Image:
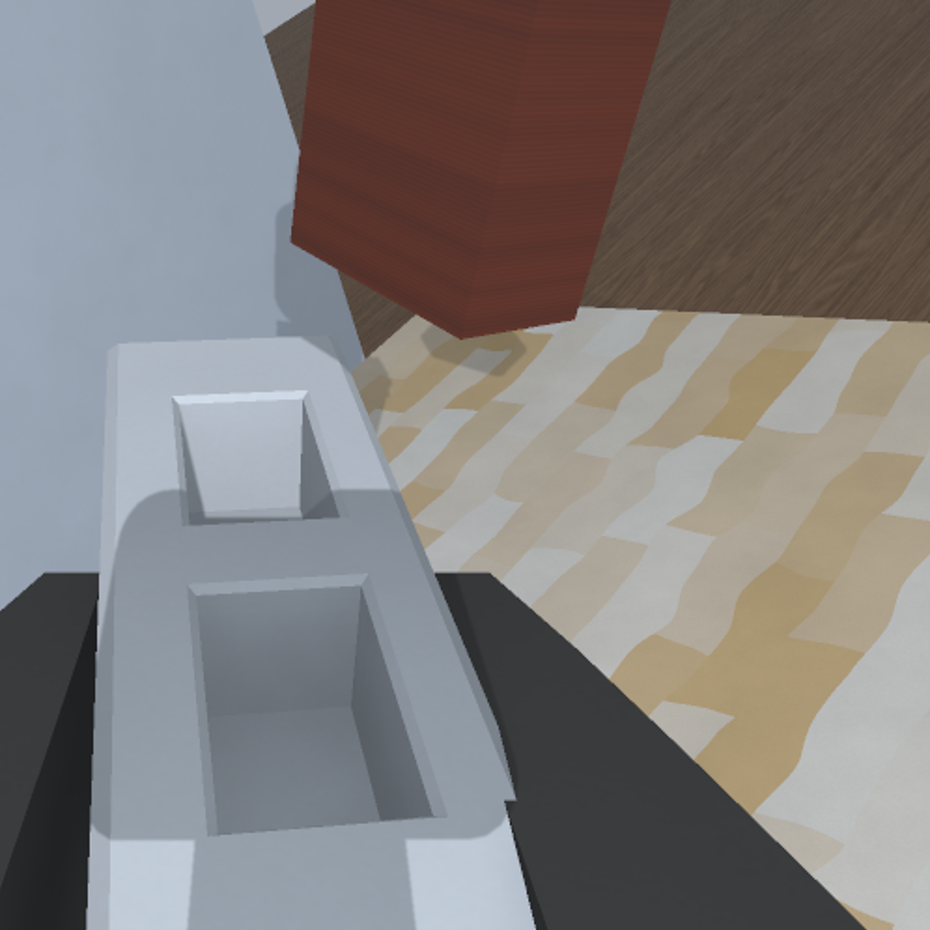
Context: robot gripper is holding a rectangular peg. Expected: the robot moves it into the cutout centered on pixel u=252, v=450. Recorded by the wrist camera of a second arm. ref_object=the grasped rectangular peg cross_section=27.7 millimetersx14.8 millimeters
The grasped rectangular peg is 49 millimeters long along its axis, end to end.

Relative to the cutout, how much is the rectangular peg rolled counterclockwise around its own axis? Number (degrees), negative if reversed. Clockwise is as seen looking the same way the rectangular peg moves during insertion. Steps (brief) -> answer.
Across its tip, its midline runs from [367, 286] to [478, 272]
Matched to the cutout, that would run from [354, 274] to [494, 283]
So it's rolled about 26° counterclockwise
Answer: 26
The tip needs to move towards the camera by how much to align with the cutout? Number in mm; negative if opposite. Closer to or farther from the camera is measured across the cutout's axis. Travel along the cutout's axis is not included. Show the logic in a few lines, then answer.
Tip at [425, 279], cutout at [252, 450]
Gap along the axis ≈ 18.2 mm
Pushed straight in, it lands at [407, 442]
Its miss has a component of 14.7 px away from the camera
Scale that way ≈ 4.2 px/mm
Offset = 14.7 / 4.2 = 3.5 mm
Answer: 3.5
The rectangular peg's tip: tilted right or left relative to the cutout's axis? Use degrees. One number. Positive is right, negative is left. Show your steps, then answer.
Tip at [425, 279]
20 mm back along its center line: [470, 49]
If it were straight, that would be at [450, 48]
The difference has a component of 20.5 px right
At about 11.39 px/mm, that's 20.5 / 11.39 = 1.8 mm
Its back end leans asin(1.8 / 20) = 5° that way, so its tip points left
Answer: -5
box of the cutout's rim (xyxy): [178, 393, 341, 521]
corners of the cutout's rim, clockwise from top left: [178, 398], [303, 393], [341, 513], [189, 521]
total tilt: 5 deg
